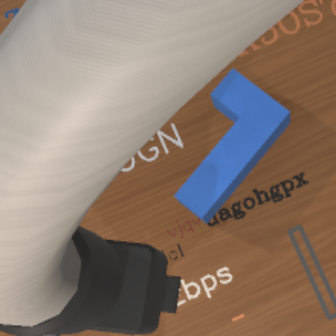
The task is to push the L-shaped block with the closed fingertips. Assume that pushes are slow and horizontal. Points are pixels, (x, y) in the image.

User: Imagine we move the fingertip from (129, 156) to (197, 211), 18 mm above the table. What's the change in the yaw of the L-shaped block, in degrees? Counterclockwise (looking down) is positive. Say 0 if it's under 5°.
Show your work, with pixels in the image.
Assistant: In the image, it goes mostly right.
The center of mass is at (235, 145).
The push's line passes below the center of mass.
Pushing right, below the center of mass, turns it counterclockwise.
Answer: 24
